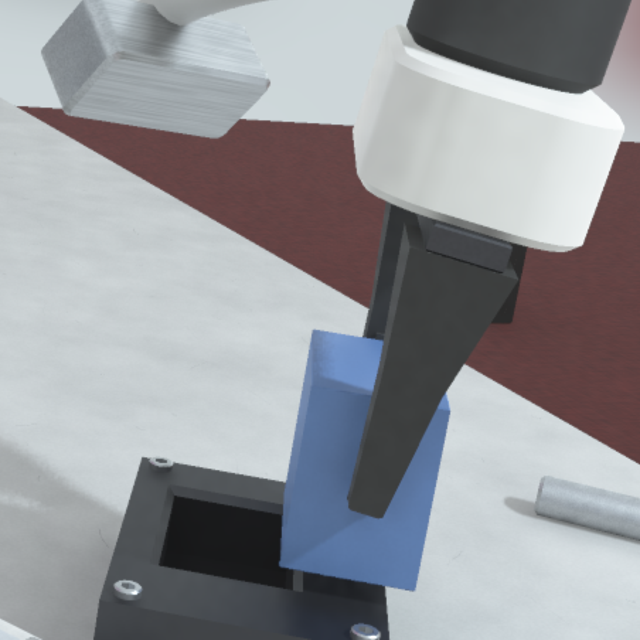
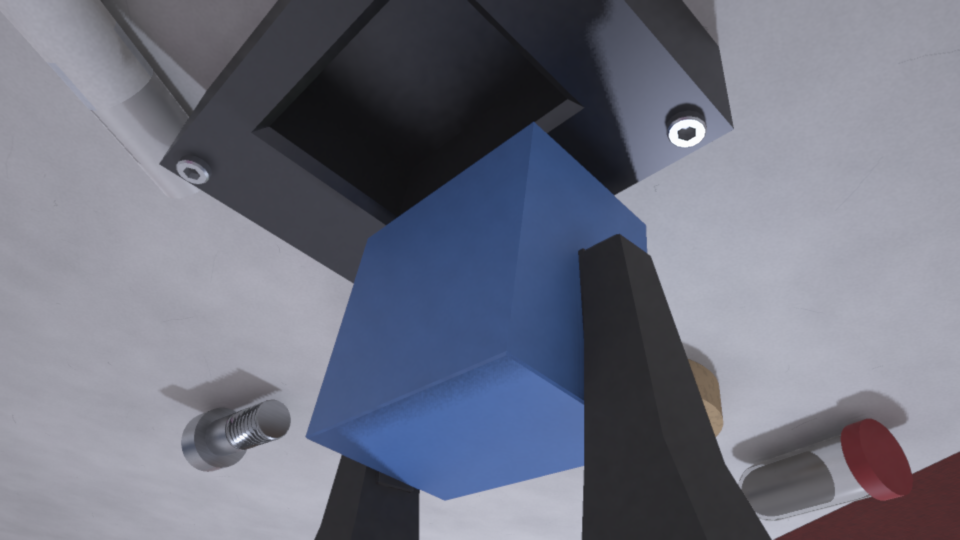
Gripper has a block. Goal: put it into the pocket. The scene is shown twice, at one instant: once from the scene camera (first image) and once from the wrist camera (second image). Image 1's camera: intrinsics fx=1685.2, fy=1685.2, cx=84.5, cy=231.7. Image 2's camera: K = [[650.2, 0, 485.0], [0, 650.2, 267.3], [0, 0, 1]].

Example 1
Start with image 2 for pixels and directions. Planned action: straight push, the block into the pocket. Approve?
Not yet. Move the block 20.9 mm left and 17.1 mm closer to the camera. Then slide it straight in.
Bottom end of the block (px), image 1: (345, 539)
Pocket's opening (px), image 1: (231, 534)
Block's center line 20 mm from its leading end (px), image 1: (360, 462)
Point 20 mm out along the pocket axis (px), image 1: (244, 457)
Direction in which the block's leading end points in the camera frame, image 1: [-0.13, 0.96, 0.24]
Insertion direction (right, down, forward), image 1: [-0.13, 0.96, 0.24]
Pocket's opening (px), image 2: (407, 120)
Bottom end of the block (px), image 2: (500, 230)
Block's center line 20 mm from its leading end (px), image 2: (487, 315)
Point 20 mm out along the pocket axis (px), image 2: (382, 201)
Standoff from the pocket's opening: 5.1 mm
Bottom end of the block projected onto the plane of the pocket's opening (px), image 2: (502, 211)
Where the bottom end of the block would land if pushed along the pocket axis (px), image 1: (342, 559)

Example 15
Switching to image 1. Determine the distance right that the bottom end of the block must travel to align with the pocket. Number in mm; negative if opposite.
-27.0

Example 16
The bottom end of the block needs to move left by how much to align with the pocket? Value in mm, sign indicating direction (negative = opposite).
27.0
